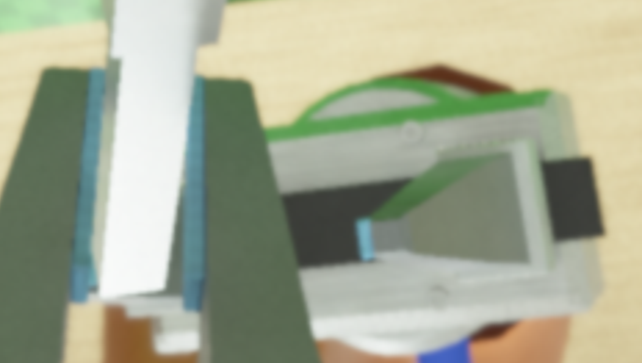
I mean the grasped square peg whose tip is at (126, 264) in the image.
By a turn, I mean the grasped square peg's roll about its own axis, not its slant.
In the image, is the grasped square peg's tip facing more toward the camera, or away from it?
Away
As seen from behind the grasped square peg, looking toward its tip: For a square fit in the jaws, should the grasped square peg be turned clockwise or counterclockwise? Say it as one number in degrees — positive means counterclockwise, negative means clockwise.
-13
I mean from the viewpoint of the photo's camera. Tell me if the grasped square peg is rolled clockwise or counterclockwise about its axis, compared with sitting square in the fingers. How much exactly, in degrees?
Counterclockwise, 13°
